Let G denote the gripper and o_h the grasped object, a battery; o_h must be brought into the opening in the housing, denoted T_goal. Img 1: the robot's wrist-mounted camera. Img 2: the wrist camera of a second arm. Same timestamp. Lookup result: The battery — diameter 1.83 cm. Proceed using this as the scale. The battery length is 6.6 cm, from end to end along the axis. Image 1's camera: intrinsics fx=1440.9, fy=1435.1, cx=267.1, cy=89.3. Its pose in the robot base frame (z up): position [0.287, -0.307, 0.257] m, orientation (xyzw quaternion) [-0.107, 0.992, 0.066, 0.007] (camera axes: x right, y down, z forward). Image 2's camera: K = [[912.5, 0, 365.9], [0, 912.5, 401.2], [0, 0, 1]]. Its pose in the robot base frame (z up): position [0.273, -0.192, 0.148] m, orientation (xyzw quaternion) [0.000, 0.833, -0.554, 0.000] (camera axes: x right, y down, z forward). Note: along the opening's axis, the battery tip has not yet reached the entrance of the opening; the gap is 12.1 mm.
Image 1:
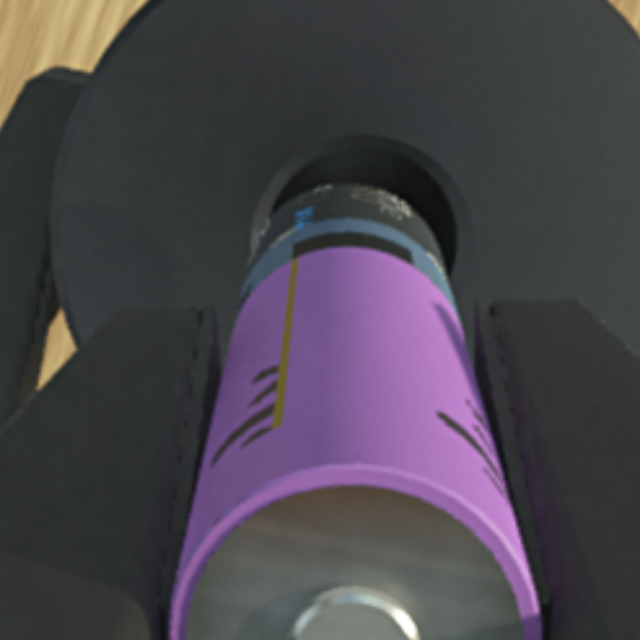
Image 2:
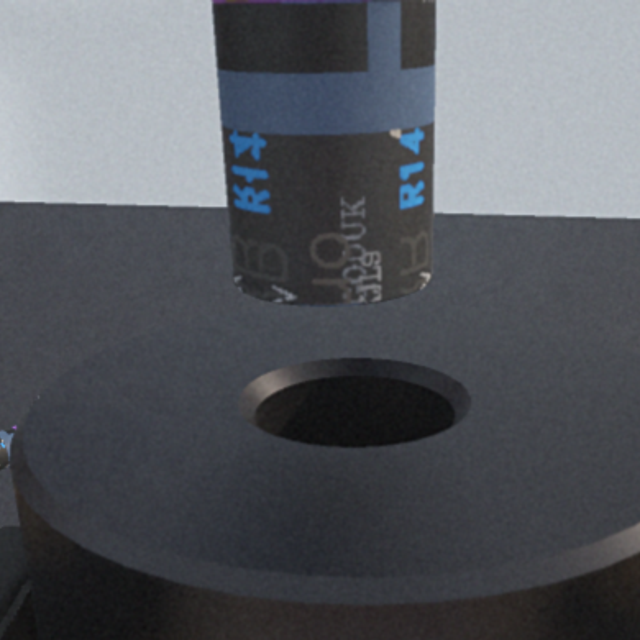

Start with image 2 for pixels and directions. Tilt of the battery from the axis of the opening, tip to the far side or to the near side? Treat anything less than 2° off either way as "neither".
neither

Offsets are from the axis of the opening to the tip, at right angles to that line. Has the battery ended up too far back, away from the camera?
No

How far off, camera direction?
0.7 mm too close to the camera.

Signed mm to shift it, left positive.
-1.9 mm

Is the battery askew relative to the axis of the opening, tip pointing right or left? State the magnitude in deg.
right, 1°
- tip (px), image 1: (345, 278)
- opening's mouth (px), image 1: (362, 244)
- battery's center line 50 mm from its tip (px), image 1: (350, 511)
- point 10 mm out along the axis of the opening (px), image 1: (366, 269)
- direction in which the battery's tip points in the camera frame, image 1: [0.05, -0.15, 0.99]
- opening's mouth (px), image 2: (354, 397)
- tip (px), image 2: (333, 278)
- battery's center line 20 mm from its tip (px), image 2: (326, 45)
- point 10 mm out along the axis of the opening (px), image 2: (354, 298)
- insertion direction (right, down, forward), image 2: [0.00, 0.92, 0.39]
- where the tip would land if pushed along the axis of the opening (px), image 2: (335, 400)
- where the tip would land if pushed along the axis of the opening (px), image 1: (342, 247)
